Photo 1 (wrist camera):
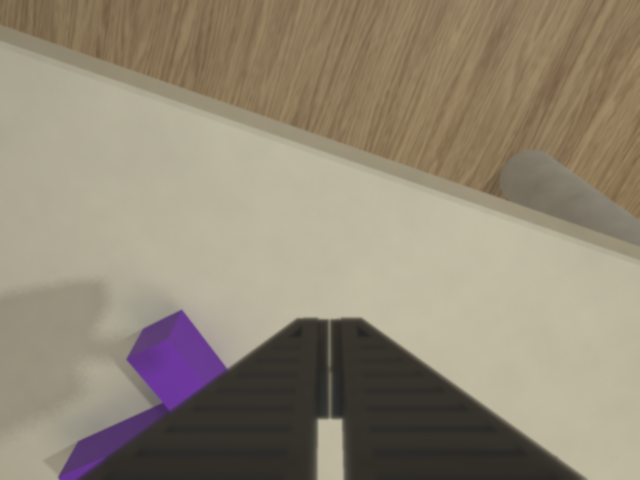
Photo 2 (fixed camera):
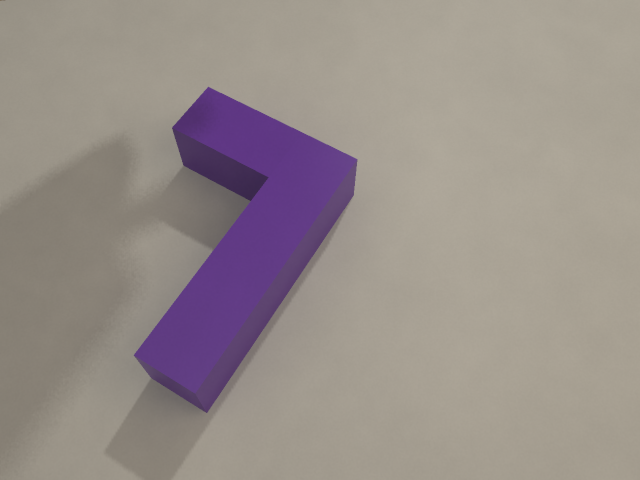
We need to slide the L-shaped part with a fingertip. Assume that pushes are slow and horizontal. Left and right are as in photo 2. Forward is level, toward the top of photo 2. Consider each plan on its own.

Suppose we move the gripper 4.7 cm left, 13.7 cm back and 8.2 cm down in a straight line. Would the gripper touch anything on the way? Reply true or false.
false

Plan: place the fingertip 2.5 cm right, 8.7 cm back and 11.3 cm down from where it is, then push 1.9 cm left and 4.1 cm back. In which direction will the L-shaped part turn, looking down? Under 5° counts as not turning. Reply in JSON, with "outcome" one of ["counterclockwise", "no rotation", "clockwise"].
{"outcome": "no rotation"}

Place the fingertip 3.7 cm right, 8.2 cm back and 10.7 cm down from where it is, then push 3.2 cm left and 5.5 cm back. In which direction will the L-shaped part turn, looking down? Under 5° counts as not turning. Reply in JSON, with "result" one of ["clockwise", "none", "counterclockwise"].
{"result": "none"}
